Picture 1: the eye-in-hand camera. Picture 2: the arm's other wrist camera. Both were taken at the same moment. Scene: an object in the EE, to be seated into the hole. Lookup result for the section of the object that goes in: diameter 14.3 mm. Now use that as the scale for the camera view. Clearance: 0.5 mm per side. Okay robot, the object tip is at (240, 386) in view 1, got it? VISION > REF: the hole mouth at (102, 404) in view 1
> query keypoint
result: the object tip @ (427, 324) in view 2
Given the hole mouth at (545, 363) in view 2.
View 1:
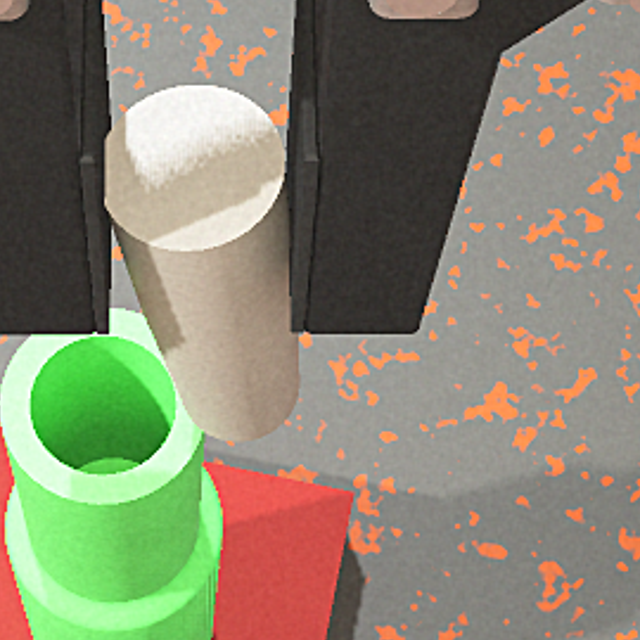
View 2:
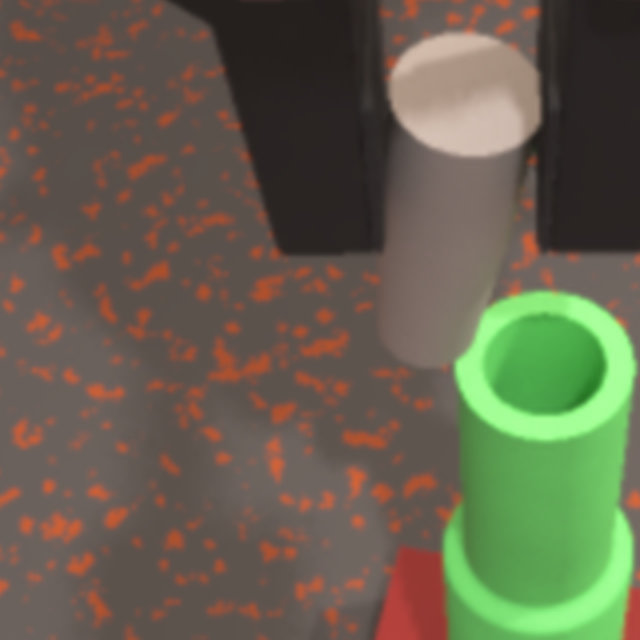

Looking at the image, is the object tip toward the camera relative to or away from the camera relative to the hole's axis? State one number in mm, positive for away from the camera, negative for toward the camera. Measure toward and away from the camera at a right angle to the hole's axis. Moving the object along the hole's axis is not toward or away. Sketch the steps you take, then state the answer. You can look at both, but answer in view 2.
View 2: leading end at (427, 324), hole at (545, 363)
View 1: leading end at (240, 386), hole at (102, 404)
Let g be the gap along the axis, d the offset away from view 2's camera, and s the offset to the right in view 2
s ≈ -14.0 mm
In view 2 it looks 4.2 mm out along the axis: 0.56 g + 0.83 d + 0.05 s = 4.2
In view 1 it looks 0.6 mm out along the axis: 0.32 g - 0.94 d + 0.09 s = 0.6
Solving: g = 7.8 mm, d = 0.7 mm
=> 0.7

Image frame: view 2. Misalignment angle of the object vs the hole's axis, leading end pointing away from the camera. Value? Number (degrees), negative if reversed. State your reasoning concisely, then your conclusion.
Leading end at (427, 324)
30 mm back along its center line: (453, 176)
If it were straight, that would be at (417, 156)
The difference has a component of 18.1 px toward the camera
At about 7.3 px/mm, that's 18.1 / 7.3 = 2.5 mm
Its tail end leans asin(2.5 / 30) = 5° that way, so its leading end points away from the camera
=> 5

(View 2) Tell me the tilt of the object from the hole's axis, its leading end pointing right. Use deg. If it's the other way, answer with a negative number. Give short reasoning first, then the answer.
Leading end at (427, 324)
30 mm back along its center line: (453, 176)
If it were straight, that would be at (417, 156)
The difference has a component of 36.1 px right
At about 9.66 px/mm, that's 36.1 / 9.66 = 3.7 mm
Its tail end leans asin(3.7 / 30) = 7° that way, so its leading end points left
=> -7
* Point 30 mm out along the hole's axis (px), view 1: (93, 298)
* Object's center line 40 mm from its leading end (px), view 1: (196, 190)
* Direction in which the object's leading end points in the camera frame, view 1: [0.11, 0.35, 0.93]
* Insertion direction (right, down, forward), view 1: [-0.01, 0.27, 0.96]
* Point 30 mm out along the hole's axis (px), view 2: (550, 206)
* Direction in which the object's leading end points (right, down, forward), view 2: [-0.10, 0.47, 0.88]
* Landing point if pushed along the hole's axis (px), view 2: (429, 360)
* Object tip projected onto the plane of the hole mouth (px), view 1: (237, 411)

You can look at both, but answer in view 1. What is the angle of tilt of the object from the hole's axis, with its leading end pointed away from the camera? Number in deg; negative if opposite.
-5

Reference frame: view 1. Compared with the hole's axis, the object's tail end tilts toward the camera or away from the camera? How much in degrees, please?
Away, 5°
